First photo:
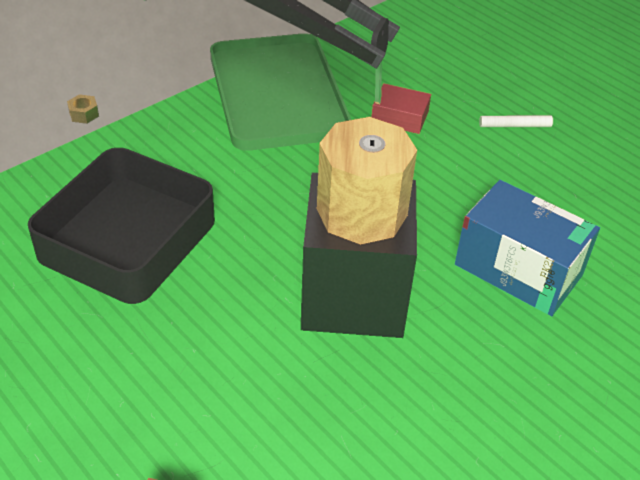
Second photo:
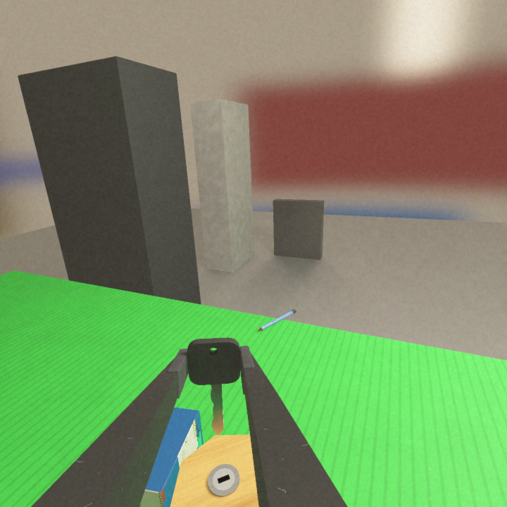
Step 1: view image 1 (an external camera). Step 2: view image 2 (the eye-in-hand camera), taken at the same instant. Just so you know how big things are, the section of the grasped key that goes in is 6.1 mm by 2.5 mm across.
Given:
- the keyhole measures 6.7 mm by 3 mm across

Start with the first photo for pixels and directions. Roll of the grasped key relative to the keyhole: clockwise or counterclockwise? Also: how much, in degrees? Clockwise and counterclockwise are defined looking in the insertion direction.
17° clockwise

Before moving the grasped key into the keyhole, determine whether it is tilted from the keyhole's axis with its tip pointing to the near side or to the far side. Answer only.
Far side

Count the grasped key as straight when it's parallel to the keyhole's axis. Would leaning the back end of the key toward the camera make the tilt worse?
Yes

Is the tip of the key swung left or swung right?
It's swung right.

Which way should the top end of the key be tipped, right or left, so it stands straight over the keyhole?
It should be tipped right.
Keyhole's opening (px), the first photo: (372, 143)
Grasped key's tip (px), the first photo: (378, 103)
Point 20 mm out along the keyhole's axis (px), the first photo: (374, 119)
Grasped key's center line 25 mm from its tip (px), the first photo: (379, 70)
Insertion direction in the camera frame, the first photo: [-0.04, 0.70, 0.71]
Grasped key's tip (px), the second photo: (217, 432)
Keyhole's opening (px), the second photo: (223, 479)
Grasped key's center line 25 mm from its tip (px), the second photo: (216, 395)
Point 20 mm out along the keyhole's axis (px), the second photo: (221, 452)
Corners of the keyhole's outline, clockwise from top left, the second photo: (217, 478), (228, 474), (230, 479), (218, 483)
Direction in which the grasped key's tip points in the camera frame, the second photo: [0.00, 0.93, 0.37]
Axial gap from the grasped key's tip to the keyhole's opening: 32.6 mm
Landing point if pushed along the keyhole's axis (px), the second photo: (222, 477)
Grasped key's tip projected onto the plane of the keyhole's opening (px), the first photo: (374, 142)

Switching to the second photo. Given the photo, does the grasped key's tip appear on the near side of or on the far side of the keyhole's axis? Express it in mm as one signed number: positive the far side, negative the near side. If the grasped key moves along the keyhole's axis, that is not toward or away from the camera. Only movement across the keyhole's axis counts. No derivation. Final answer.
1.1

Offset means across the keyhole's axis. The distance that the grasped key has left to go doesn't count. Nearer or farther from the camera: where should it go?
nearer
